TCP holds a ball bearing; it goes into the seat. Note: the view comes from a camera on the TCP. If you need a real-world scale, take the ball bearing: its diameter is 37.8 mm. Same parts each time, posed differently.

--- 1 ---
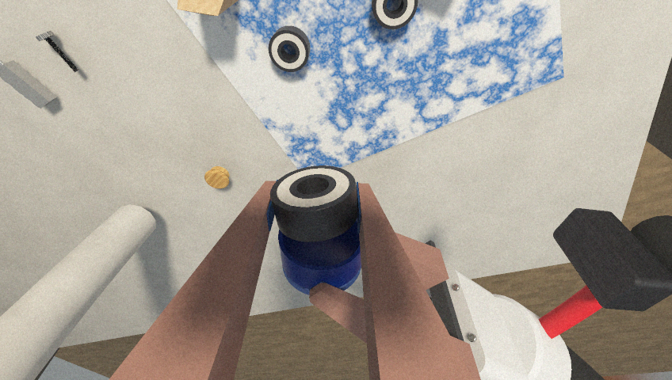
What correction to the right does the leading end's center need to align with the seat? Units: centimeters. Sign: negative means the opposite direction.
0.19

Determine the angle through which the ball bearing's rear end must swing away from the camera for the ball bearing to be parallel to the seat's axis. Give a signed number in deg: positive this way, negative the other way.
-10

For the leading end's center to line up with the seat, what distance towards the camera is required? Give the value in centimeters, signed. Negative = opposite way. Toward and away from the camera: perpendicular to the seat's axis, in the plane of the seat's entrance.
0.12
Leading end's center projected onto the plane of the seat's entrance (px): [318, 230]
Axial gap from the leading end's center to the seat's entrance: 1.18 cm

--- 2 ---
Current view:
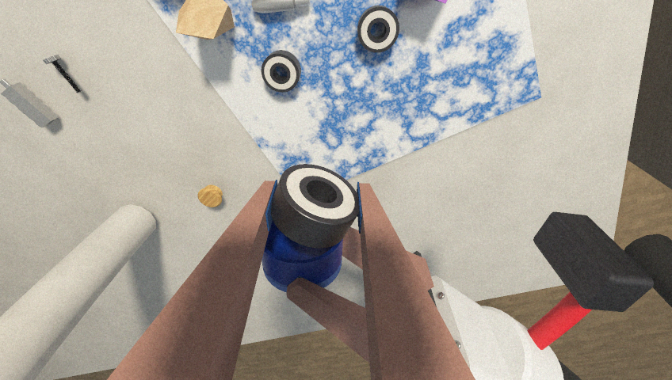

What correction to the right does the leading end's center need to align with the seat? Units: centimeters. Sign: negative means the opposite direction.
-0.46

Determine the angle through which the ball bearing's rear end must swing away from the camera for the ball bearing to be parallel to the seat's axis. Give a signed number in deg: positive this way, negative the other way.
6

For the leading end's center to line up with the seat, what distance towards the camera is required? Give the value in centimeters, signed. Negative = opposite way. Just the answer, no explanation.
-0.34
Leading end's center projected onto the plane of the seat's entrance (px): [310, 234]
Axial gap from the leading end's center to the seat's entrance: 1.25 cm

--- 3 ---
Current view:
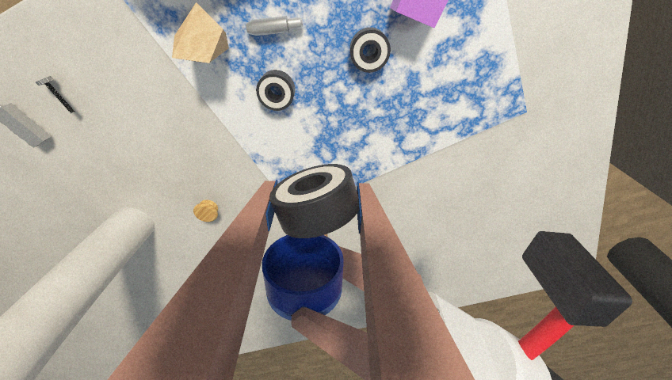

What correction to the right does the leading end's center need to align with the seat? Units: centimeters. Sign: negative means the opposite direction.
-0.91

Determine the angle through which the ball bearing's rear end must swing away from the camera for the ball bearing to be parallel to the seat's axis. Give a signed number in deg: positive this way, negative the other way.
-10

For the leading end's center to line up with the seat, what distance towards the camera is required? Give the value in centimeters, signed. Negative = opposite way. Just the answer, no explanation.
-0.09
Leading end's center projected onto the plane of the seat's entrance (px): [320, 260]
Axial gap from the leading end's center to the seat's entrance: 3.25 cm

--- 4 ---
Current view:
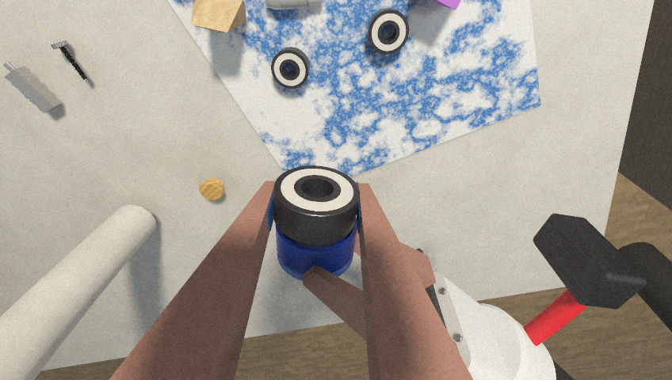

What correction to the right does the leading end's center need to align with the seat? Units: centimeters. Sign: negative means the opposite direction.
0.12

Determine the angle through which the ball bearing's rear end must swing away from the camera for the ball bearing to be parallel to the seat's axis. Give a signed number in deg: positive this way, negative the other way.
0

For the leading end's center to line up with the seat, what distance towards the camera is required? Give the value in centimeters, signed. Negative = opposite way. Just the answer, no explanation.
-0.98
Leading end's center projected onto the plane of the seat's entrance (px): [313, 234]
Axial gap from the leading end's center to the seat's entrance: 1.24 cm

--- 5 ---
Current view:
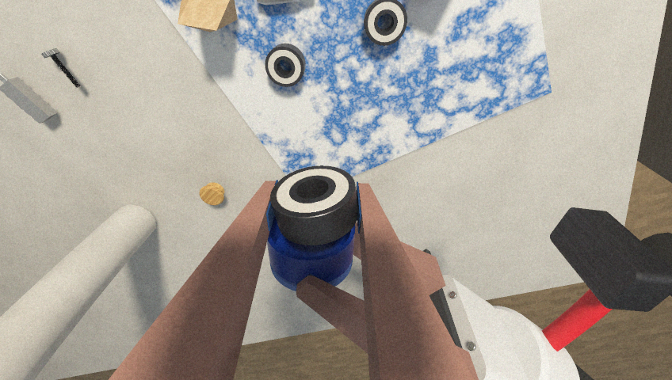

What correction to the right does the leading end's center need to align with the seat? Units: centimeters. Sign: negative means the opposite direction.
-0.35

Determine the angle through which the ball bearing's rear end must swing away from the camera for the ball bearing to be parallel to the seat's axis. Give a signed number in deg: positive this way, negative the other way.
0

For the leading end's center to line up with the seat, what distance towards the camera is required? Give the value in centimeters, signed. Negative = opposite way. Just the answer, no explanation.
0.09
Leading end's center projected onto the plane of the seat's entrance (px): [318, 224]
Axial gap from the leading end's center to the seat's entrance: 0.57 cm

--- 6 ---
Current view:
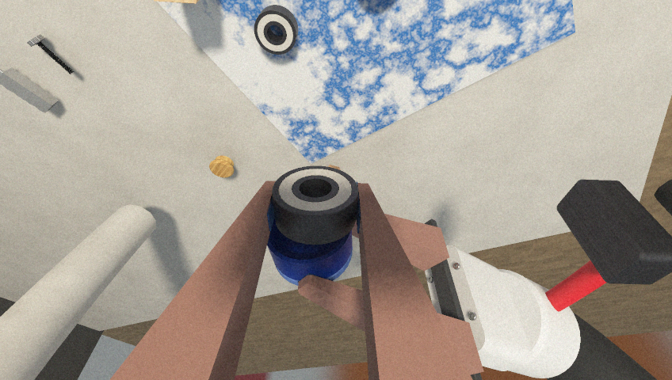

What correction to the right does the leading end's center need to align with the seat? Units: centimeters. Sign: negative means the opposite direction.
-0.47

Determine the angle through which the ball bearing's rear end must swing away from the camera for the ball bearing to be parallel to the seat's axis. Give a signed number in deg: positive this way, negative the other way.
-9

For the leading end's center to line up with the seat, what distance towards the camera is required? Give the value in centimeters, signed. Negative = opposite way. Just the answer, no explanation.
-0.11
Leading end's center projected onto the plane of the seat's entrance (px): [317, 224]
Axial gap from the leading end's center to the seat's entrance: 0.72 cm
